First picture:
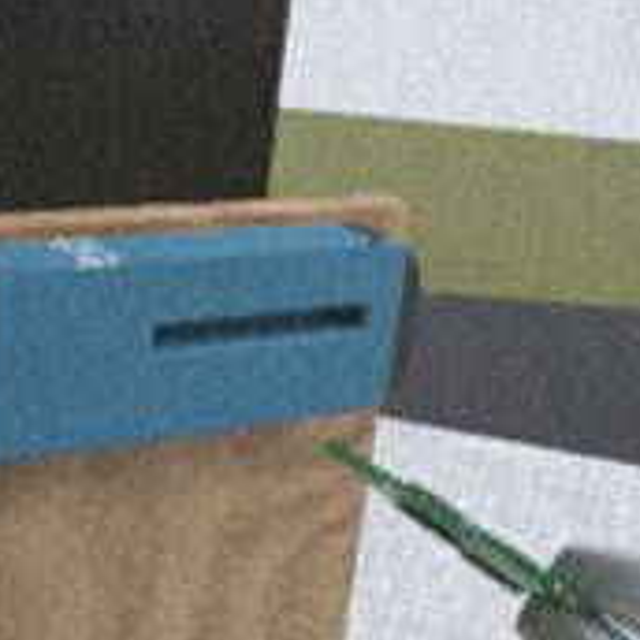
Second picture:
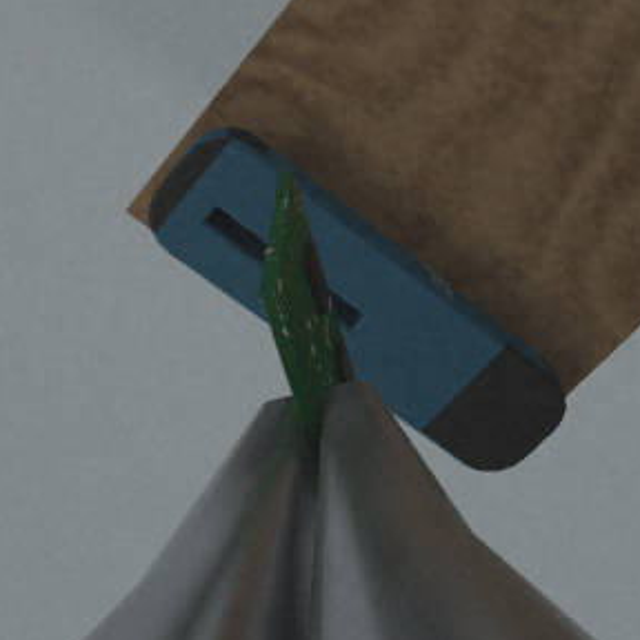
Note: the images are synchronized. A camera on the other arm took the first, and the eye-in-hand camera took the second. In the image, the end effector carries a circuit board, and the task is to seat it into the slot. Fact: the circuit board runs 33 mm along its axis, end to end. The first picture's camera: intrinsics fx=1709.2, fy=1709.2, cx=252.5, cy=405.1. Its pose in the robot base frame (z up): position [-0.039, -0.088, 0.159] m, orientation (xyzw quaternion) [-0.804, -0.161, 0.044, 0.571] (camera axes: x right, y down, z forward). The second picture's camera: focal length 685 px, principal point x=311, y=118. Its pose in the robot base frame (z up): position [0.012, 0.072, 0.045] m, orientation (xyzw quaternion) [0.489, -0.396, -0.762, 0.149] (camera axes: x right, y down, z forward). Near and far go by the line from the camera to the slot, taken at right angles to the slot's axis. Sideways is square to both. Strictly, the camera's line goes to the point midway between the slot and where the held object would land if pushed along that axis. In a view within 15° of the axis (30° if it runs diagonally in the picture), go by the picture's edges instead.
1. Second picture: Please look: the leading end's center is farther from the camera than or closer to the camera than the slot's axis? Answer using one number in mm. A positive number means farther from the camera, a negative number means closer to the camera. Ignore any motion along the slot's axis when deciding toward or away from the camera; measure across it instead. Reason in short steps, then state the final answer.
The second picture: leading end at x=318, y=274, slot at x=286, y=270
The first picture: leading end at x=399, y=499, slot at x=265, y=329
Let g be the gap along the axis, d the offset away from the second picture's camera, and s the offset to the right in the second picture
s ≈ 5.0 mm
In the second picture it looks 0.1 mm out along the axis: 0.46 g + 0.89 d - 0.04 s = 0.1
In the first picture it looks 24.1 mm out along the axis: 0.65 g - 0.67 d - 0.34 s = 24.1
Solving: g = 26.1 mm, d = -13.2 mm
Answer: -13.2

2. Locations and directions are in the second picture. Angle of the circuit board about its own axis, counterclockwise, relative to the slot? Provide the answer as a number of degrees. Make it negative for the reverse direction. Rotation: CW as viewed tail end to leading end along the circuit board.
-35

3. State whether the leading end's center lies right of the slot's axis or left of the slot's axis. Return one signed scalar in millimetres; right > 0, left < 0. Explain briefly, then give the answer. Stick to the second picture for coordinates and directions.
Leading end at x=318, y=274, slot at x=286, y=270
Gap along the axis ≈ 25.9 mm
Pushed straight in, it lands at x=318, y=202
Its miss has a component of 28.4 px right
Scale that way ≈ 5.69 px/mm
Offset = 28.4 / 5.69 = 5.0 mm
Answer: 5.0
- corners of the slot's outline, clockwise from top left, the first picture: x=155, y=327, x=368, y=306, x=365, y=330, x=153, y=353
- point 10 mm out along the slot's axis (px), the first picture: x=311, y=354
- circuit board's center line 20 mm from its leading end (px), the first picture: x=512, y=568
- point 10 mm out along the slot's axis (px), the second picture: x=283, y=299
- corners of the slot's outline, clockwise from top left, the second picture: x=216, y=207, x=364, y=316, x=352, y=330, x=204, y=221
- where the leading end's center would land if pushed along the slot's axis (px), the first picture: x=275, y=424
